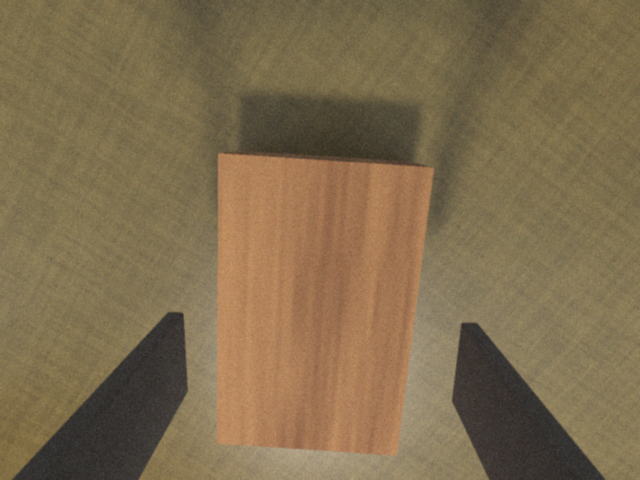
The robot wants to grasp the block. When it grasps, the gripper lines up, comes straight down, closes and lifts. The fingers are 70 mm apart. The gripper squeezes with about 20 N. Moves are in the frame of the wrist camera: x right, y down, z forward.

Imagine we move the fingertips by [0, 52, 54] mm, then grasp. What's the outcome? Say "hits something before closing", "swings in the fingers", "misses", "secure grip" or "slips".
misses
